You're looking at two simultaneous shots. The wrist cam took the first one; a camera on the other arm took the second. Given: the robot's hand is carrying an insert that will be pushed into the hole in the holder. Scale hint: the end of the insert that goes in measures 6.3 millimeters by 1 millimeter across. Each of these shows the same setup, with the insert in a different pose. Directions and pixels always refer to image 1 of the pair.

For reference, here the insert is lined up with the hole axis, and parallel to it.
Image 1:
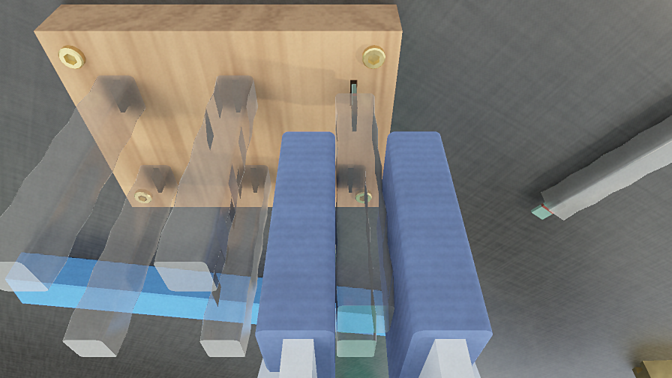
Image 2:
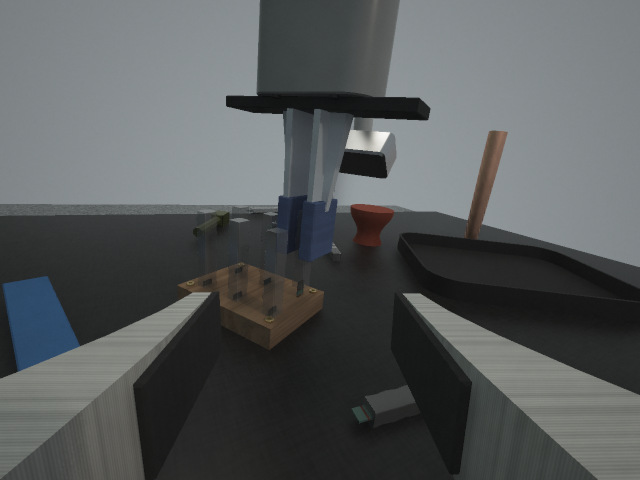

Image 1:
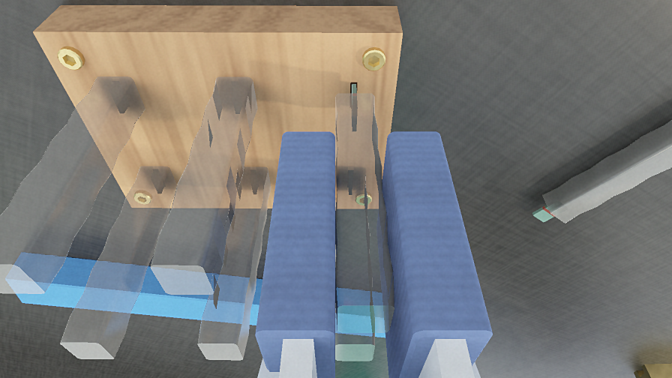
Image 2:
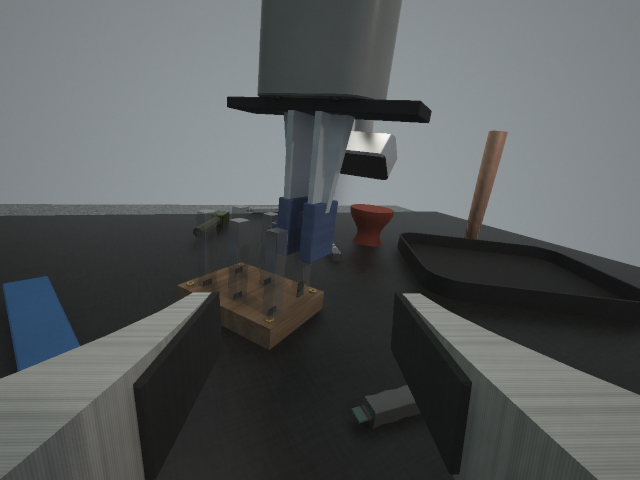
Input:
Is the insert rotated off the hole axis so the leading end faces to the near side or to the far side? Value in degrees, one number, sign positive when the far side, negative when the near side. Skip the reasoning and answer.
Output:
0
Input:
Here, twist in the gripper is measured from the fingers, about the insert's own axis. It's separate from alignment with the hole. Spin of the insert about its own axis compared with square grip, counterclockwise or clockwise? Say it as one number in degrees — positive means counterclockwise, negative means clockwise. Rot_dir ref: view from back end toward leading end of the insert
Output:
0
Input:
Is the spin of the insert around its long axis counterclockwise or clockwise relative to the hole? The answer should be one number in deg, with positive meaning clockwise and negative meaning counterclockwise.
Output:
0
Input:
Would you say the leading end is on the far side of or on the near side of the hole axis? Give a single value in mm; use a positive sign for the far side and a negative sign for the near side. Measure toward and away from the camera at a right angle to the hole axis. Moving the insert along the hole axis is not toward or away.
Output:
0.0

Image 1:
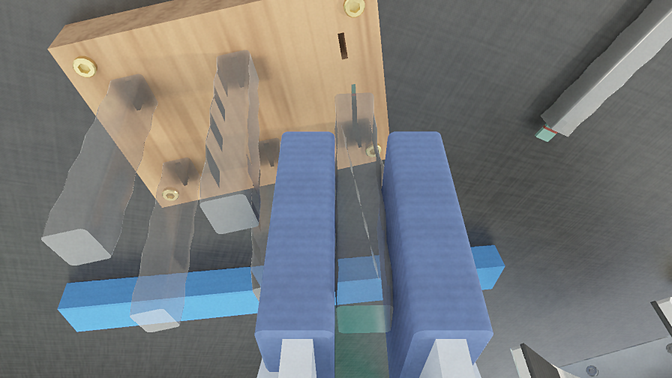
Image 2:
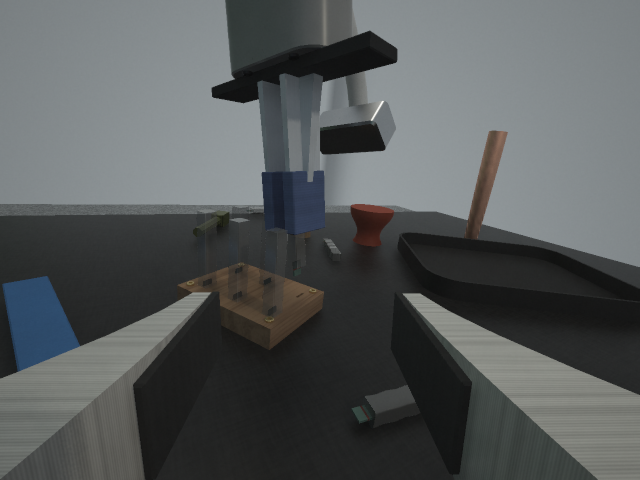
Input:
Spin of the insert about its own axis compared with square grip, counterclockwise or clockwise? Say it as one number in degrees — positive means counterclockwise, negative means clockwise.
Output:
3
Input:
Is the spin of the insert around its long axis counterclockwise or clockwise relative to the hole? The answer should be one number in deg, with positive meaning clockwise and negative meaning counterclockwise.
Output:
6
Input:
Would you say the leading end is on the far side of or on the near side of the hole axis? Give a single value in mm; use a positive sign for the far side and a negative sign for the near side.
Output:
4.2

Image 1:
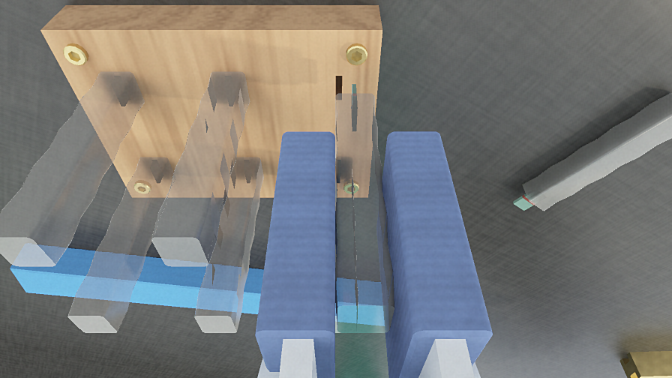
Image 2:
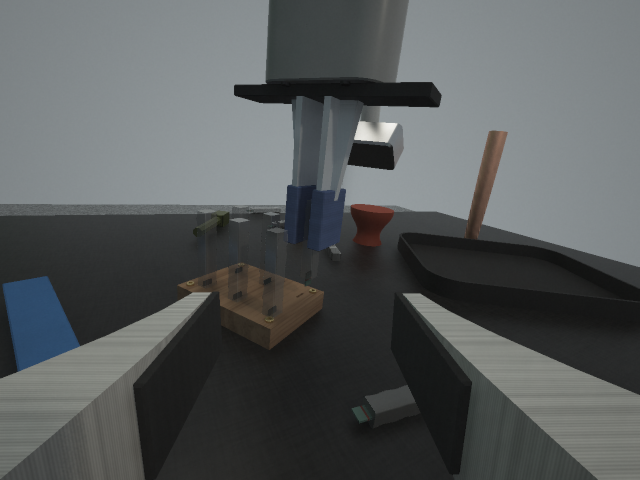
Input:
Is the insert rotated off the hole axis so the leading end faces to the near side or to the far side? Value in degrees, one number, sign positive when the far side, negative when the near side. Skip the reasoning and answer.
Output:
0
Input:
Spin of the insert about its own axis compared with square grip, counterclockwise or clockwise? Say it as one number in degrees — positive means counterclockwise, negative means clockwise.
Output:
0
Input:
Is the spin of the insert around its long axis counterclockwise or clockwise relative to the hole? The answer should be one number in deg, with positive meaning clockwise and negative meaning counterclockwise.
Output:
0
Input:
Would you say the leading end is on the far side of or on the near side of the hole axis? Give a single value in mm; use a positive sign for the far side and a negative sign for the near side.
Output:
-2.8
